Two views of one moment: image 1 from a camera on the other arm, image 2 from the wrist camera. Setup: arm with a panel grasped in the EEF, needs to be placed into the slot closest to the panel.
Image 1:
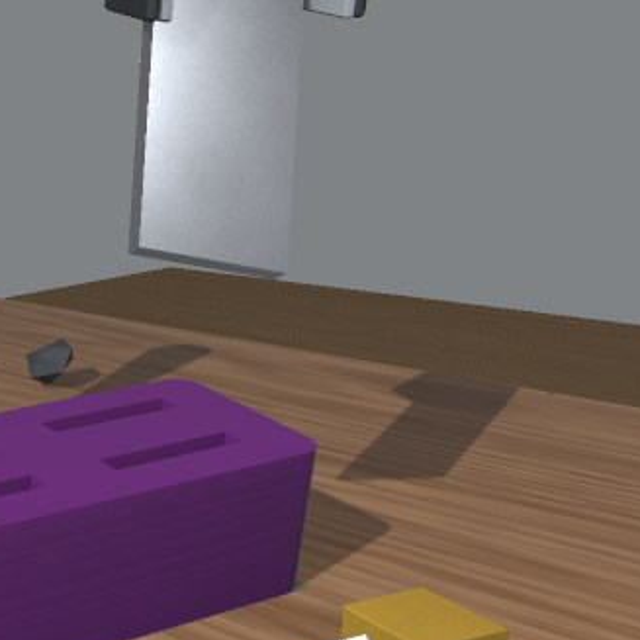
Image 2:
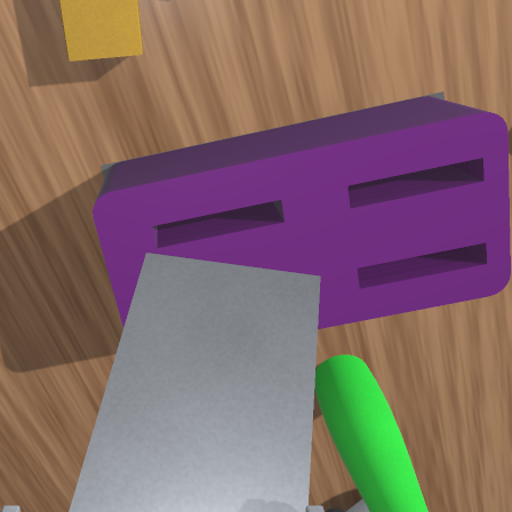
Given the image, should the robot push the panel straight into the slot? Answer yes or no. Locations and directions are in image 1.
No. Tilt the panel's rear end 3° right and 32° toward the camera, pivoting on its tip. Roll it 13° counterclockwise, as seen from its rear end. Move the panel 3.4 mm left and 3.6 mm away from the camera. Then push it straight in.
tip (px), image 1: (208, 264)
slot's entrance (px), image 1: (172, 450)
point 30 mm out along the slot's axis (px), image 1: (185, 323)
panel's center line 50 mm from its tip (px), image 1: (222, 33)
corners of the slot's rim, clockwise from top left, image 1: (99, 459), (225, 431), (243, 441), (116, 470)
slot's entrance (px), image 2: (218, 224)
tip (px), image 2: (230, 271)
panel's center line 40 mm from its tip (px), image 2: (196, 468)
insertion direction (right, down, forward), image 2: [-0.01, -0.34, 0.94]
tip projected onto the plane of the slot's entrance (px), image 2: (213, 207)
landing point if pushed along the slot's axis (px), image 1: (187, 457)
